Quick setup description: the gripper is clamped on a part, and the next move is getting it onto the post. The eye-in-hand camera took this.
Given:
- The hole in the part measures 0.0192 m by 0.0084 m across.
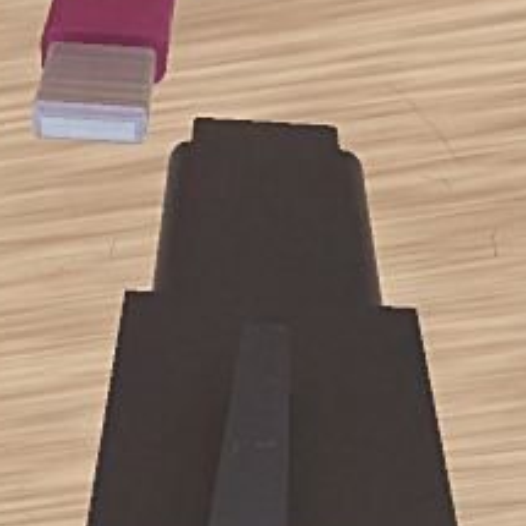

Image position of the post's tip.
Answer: [87, 129]
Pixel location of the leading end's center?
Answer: [263, 153]
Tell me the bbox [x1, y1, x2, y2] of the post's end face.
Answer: [40, 115, 135, 142]
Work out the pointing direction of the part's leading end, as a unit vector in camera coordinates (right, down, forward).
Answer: [0.01, -0.37, 0.93]
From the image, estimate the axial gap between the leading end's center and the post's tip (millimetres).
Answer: 4.7 mm
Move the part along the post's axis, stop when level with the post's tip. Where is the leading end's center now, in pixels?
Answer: [263, 136]
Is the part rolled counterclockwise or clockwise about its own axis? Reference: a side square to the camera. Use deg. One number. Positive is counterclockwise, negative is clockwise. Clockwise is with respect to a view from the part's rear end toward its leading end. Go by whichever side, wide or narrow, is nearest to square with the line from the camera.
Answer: -4
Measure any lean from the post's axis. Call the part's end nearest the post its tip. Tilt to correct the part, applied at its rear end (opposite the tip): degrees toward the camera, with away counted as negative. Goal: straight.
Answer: -7°
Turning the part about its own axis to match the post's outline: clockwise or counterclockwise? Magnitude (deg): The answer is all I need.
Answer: 0°
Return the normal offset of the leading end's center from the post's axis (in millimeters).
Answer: 27.4 mm
